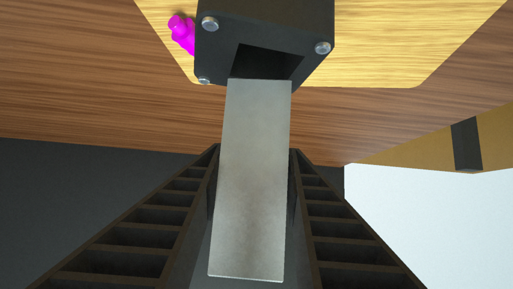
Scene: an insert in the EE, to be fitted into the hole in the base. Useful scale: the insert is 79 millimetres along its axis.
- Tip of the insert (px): (261, 92)
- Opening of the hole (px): (264, 66)
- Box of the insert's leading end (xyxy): [229, 78, 290, 104]
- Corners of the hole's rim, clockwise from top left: (239, 42), (305, 56), (283, 85), (229, 75)
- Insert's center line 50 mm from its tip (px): (253, 198)
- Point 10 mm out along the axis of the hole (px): (262, 87)
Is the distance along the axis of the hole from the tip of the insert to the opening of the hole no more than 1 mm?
No
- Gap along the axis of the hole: 8 mm
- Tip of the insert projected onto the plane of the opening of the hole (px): (262, 76)
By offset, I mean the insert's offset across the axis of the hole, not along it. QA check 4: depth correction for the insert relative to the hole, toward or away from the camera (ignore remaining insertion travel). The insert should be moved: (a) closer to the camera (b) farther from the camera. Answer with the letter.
a
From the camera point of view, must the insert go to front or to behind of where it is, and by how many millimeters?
To front, 9 mm
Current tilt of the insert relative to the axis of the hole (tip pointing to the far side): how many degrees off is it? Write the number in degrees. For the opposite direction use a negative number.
0
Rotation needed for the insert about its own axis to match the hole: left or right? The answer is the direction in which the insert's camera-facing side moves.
Right
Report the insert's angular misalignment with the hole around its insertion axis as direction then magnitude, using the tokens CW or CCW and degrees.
CCW 17
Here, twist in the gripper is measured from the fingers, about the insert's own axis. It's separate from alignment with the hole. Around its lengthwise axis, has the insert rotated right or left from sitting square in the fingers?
Left
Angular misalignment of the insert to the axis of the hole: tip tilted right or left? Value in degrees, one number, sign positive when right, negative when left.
0
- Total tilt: 0°
